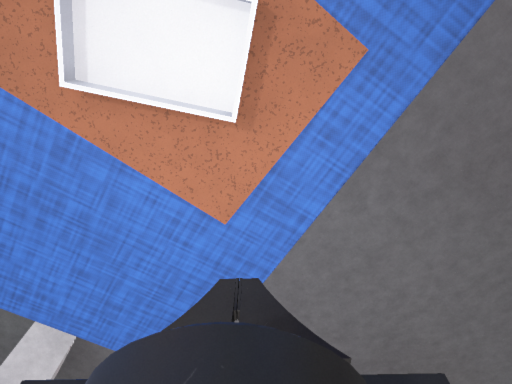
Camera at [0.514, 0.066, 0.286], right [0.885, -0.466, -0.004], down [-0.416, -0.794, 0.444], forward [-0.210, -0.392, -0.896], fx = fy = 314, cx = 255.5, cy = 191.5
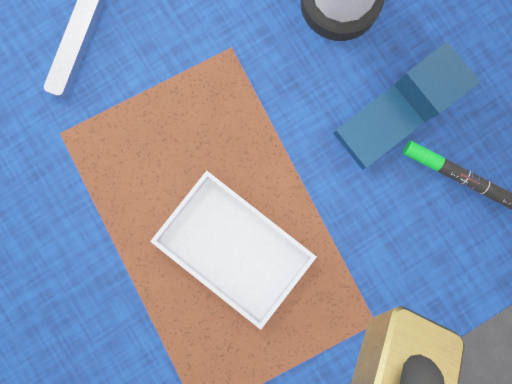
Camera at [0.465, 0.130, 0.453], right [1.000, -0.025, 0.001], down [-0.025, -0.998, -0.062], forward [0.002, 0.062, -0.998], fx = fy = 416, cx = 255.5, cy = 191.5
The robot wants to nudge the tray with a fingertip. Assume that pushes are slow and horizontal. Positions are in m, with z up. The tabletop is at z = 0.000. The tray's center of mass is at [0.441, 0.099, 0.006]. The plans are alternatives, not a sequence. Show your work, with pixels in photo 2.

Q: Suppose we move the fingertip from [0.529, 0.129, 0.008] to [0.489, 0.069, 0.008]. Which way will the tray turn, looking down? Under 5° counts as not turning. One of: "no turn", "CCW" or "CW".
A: Center of mass: [234, 248]
Path: [315, 217] to [280, 275]
Looking along the push, its line passes 0.057 m left of the center of mass.
Pushing on the left turns it clockwise.
Answer: CW

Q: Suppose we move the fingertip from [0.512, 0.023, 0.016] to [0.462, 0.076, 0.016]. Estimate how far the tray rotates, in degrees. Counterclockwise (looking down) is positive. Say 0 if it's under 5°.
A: Center of mass: [234, 248]
Path: [303, 320] to [253, 270]
Looking along the push, its line passes 0.001 m left of the center of mass.
That leaves almost no lever to turn it.
Answer: 0
